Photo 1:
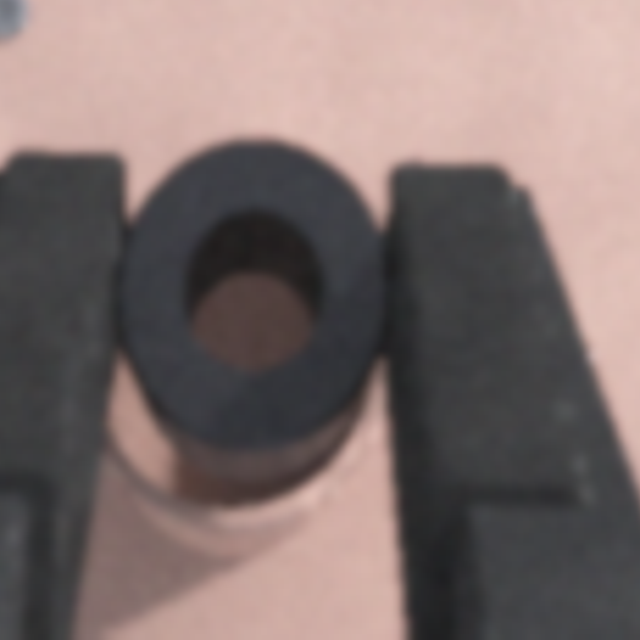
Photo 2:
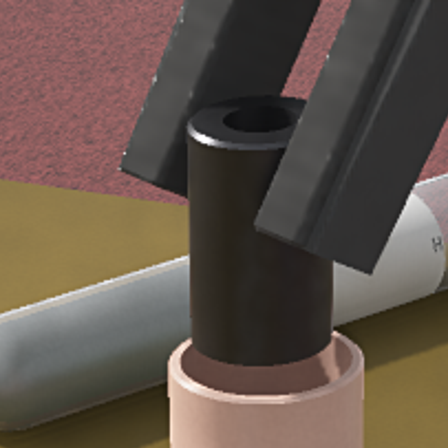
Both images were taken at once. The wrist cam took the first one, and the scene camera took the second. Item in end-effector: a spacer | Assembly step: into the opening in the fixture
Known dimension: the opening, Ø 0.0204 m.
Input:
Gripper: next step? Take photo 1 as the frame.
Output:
It's lined up and straight, so slide it straight in.
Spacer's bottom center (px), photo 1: [251, 341]
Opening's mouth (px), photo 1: [236, 341]
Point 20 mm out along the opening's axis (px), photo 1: [236, 304]
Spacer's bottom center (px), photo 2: [261, 336]
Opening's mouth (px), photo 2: [265, 359]
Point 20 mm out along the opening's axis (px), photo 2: [264, 204]
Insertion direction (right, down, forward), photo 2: [0.11, 0.87, 0.49]
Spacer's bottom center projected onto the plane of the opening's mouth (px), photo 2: [261, 355]
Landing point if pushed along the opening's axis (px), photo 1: [251, 345]
